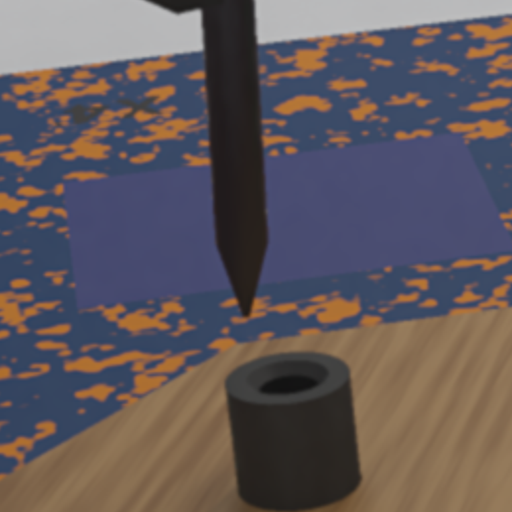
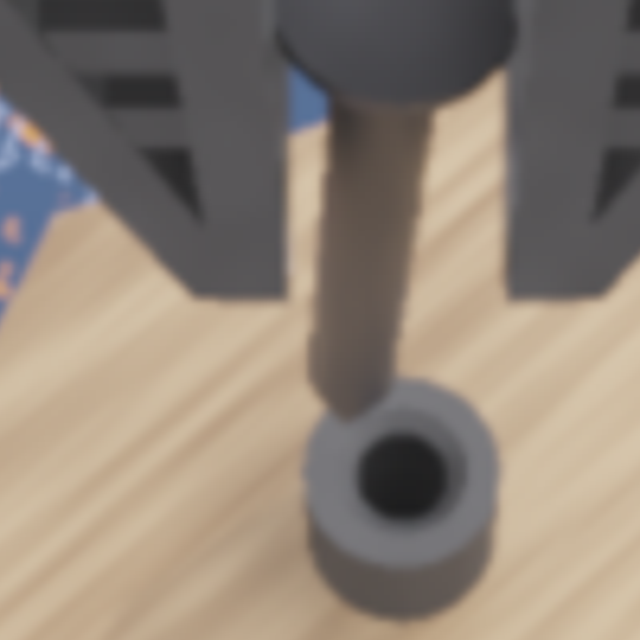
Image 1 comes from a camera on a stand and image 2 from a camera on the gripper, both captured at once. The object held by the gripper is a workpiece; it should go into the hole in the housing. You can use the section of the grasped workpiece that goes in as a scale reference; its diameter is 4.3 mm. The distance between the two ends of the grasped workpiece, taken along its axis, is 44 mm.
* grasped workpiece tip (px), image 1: [246, 316]
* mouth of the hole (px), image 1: [287, 377]
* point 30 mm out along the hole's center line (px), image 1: [247, 26]
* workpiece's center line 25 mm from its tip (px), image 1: [228, 16]
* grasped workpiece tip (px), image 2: [345, 418]
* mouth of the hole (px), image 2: [401, 470]
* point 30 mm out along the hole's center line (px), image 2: [400, 228]
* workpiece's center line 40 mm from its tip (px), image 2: [390, 37]
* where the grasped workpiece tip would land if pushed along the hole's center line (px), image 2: [347, 461]
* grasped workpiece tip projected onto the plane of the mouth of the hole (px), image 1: [254, 385]

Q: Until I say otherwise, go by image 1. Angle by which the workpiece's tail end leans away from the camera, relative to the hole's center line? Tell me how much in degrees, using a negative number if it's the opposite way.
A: 1

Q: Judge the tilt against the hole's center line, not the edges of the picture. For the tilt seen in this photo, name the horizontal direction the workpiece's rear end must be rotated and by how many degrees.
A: Left, 3°

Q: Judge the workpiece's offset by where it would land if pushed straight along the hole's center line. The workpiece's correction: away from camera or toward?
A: Away from the camera.

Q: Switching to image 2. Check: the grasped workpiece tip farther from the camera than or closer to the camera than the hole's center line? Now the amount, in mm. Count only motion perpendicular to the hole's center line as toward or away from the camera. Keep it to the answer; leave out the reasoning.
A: farther, 0.6 mm
